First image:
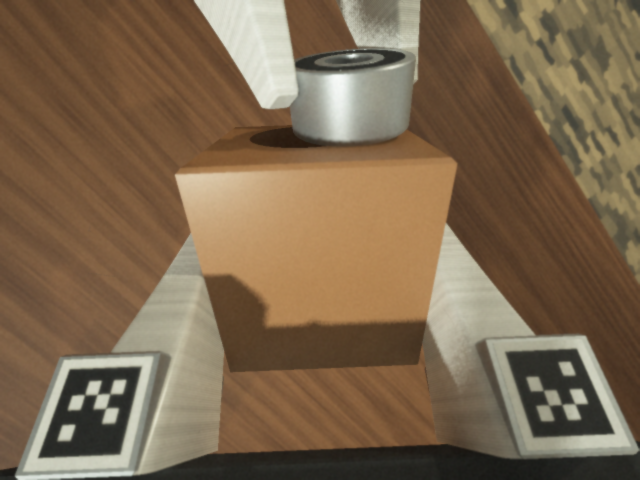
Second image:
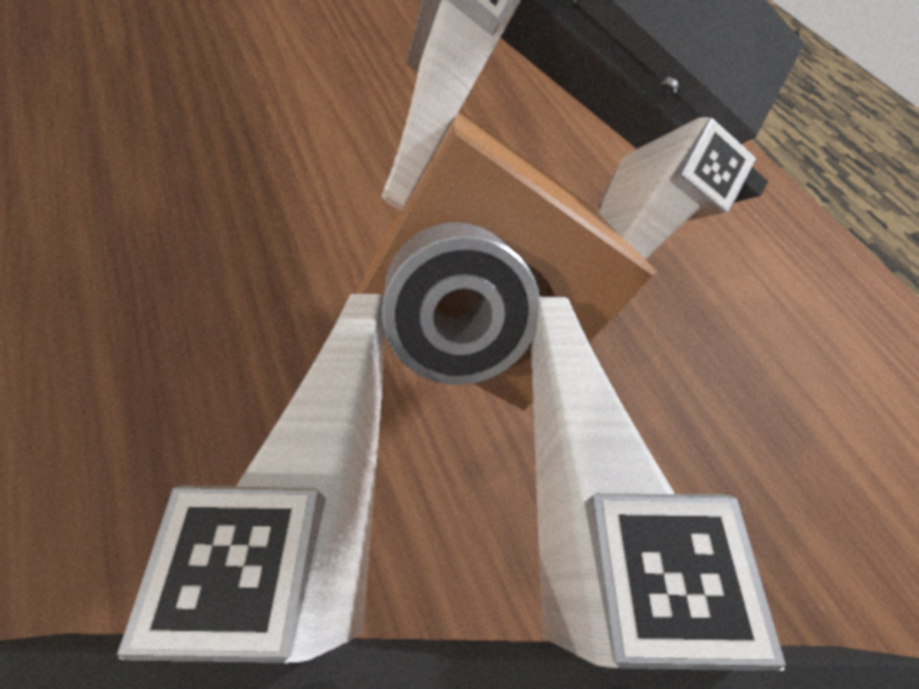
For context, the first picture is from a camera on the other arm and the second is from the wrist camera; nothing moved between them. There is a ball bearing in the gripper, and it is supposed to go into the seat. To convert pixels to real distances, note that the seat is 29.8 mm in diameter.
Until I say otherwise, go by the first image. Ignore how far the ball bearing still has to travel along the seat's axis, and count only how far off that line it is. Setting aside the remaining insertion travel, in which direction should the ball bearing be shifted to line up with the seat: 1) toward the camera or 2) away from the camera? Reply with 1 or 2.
2
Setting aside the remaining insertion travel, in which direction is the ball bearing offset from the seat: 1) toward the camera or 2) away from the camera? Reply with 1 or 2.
1
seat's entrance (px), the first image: (306, 135)
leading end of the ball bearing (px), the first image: (349, 123)
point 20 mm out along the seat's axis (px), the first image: (301, 46)
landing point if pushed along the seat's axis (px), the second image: (454, 287)
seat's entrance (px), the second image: (492, 317)
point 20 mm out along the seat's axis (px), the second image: (498, 367)
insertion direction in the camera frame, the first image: [0.03, 0.87, 0.50]
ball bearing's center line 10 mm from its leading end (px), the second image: (460, 308)
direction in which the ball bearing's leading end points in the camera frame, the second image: [-0.13, -0.42, 0.90]
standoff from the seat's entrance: 2.7 mm
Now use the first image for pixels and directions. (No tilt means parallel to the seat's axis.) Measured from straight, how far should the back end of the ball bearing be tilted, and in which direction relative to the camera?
10°, away from the camera
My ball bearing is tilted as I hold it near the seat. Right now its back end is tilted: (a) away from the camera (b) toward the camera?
b
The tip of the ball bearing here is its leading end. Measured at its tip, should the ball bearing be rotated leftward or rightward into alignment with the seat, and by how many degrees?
Leftward, 2°
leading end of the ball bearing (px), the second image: (454, 292)
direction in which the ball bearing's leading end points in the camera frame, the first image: [0.08, 0.77, 0.63]
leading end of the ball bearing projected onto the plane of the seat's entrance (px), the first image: (349, 134)
